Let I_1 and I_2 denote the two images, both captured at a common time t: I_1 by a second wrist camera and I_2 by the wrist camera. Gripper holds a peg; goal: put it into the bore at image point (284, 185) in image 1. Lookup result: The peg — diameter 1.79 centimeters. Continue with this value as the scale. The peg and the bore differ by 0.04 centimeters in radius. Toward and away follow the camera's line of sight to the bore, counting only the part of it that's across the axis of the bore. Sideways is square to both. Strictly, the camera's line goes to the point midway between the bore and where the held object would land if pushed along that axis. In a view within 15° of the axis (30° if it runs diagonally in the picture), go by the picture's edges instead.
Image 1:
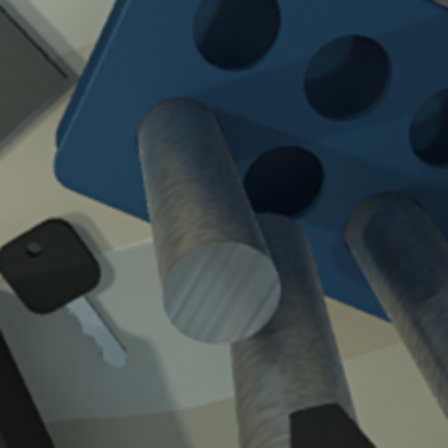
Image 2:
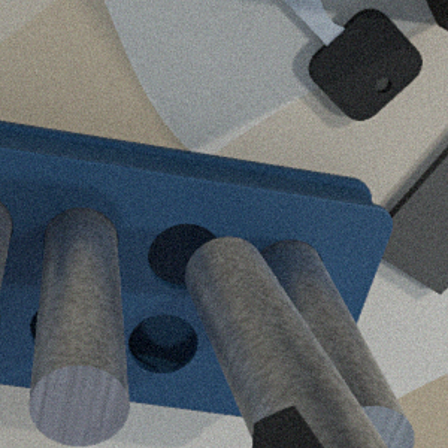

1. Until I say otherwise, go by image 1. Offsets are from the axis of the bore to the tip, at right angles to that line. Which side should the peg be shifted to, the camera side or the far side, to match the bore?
The camera side, 1 mm.
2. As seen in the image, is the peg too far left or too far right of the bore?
Too far left
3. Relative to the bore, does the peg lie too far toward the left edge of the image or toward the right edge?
It lies too far toward the left edge.
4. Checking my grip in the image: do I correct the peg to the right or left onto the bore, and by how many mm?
Right, 9 mm
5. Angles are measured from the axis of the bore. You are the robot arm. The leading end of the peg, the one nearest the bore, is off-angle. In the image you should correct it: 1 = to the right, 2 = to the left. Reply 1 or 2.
2
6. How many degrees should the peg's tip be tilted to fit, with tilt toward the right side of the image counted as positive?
-5.2°
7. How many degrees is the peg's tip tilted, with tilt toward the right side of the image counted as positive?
5.2°
